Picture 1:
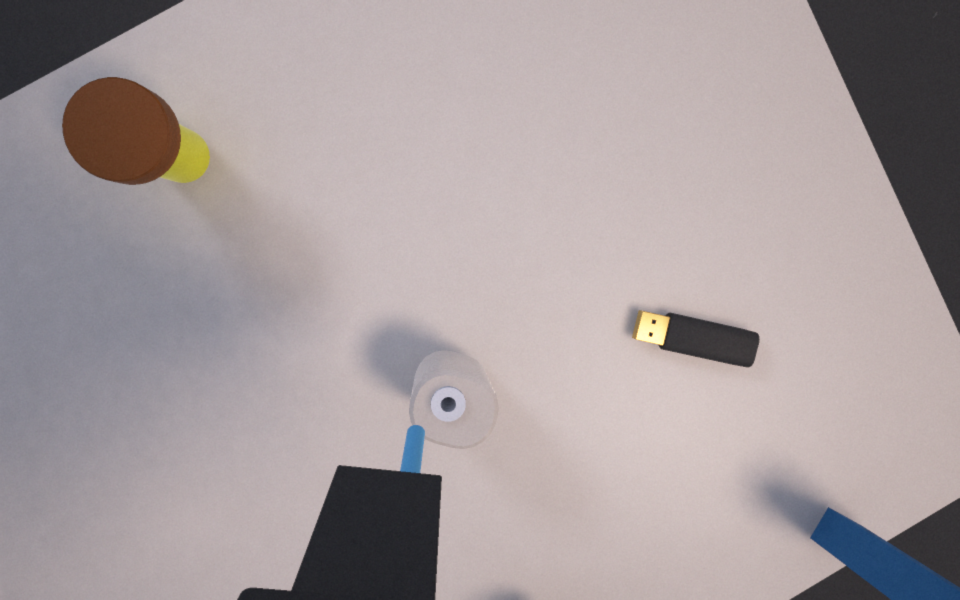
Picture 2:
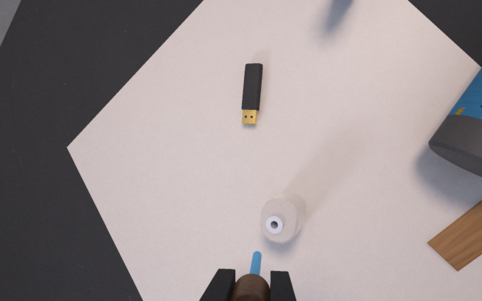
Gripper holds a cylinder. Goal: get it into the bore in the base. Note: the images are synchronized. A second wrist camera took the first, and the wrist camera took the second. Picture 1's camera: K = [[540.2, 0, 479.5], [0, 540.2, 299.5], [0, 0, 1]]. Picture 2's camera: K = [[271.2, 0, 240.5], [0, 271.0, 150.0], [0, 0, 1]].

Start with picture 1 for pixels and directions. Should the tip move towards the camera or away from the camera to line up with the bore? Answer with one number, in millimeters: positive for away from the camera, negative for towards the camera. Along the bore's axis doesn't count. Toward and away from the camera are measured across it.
1.7

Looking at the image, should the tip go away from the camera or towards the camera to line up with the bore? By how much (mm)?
1.7 mm away

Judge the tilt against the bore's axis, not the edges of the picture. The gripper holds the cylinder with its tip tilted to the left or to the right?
The tip is tilted to the right.

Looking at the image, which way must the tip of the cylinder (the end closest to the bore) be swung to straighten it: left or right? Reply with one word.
left

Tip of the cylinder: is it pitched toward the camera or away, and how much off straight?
Toward, 15.2°

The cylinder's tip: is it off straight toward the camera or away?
Toward, by 15.2°.

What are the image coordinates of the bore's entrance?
[448, 404]

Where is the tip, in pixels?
[415, 432]

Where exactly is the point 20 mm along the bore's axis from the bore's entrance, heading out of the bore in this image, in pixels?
[449, 423]

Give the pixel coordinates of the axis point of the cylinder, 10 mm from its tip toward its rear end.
[412, 455]

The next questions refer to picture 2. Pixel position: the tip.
[257, 255]

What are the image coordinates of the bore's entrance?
[274, 224]

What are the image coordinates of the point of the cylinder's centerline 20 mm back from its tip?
[255, 270]

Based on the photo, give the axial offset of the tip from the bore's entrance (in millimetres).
34.1

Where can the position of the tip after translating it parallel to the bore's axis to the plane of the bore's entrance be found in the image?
[273, 239]

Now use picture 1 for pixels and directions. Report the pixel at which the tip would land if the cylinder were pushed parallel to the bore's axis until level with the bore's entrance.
[419, 399]

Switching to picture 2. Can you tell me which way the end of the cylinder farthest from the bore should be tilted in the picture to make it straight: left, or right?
Left
